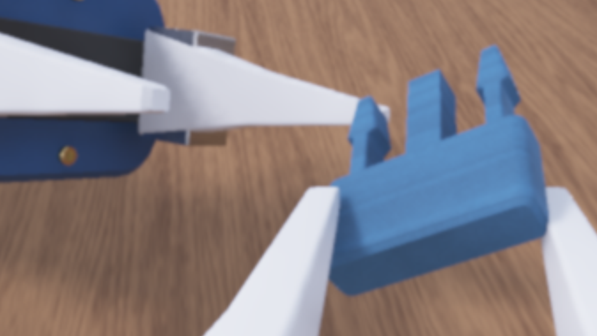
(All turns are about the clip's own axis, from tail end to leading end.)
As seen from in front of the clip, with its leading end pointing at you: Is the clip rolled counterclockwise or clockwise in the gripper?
Clockwise
